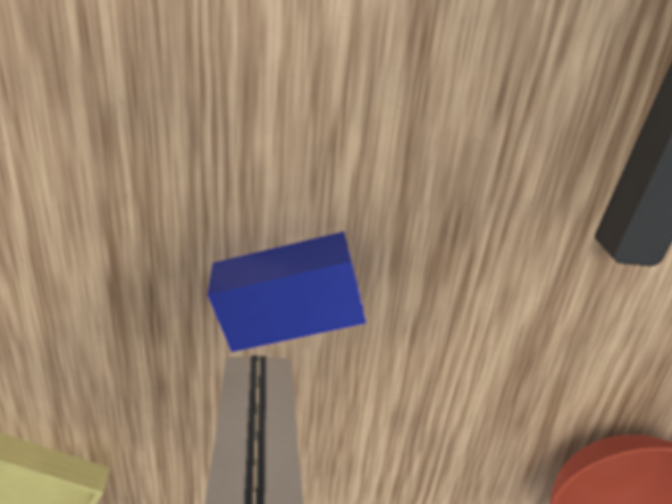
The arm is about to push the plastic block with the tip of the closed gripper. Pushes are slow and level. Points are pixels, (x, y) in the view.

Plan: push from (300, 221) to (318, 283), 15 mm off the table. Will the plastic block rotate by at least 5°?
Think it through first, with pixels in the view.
In the view, it goes mostly down.
The center of mass is at (287, 292).
The push's line passes right of the center of mass.
Pushing down, right of the center of mass, turns it clockwise.
Answer: Yes.
